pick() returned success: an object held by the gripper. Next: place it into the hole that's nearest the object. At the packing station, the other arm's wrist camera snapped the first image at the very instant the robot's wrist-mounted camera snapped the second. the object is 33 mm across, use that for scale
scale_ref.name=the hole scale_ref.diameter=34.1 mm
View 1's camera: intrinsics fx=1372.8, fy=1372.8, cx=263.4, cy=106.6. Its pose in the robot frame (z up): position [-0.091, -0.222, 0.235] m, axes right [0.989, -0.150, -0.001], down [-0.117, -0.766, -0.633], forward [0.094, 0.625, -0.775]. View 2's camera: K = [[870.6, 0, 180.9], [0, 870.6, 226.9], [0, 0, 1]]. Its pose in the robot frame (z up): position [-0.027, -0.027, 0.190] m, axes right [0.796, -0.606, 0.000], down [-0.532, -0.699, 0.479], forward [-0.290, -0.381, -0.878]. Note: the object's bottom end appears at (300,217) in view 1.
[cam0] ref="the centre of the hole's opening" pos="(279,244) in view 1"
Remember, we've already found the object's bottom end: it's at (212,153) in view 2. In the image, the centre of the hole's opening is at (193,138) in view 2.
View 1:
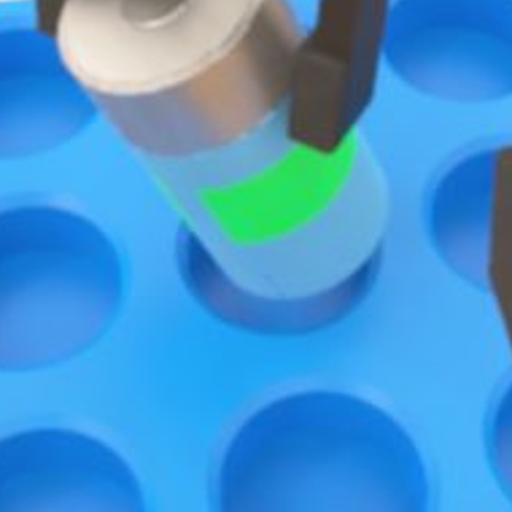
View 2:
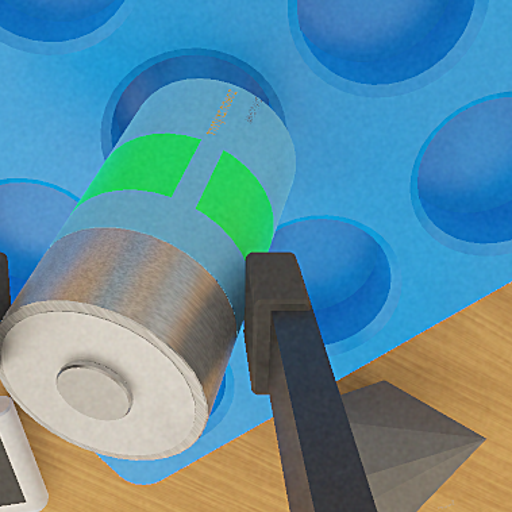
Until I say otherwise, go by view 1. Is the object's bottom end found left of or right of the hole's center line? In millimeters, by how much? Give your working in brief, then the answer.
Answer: Tip at (300,217), hole at (279,244)
Gap along the axis ≈ 9.8 mm
Pushed straight in, it lands at (299,247)
Its miss has a component of 20.3 px right
Scale that way ≈ 5.47 px/mm
Offset = 20.3 / 5.47 = 3.7 mm
Answer: right, 3.7 mm

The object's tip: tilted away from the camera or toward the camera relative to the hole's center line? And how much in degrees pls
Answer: away, 2°

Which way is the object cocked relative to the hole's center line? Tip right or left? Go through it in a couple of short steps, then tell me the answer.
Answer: Tip at (300,217)
50 mm back along its center line: (189,45)
If it were straight, that would be at (307,25)
The difference has a component of 117.5 px left
At about 6.67 px/mm, that's 117.5 / 6.67 = 17.6 mm
Its tail end leans asin(17.6 / 50) = 21° that way, so its tip points right
Answer: right
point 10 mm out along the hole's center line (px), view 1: (279,213)
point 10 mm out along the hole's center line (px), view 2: (194,158)
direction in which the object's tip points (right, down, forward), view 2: [0.30, -0.61, 0.73]
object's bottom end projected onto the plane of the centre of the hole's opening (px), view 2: (211,133)
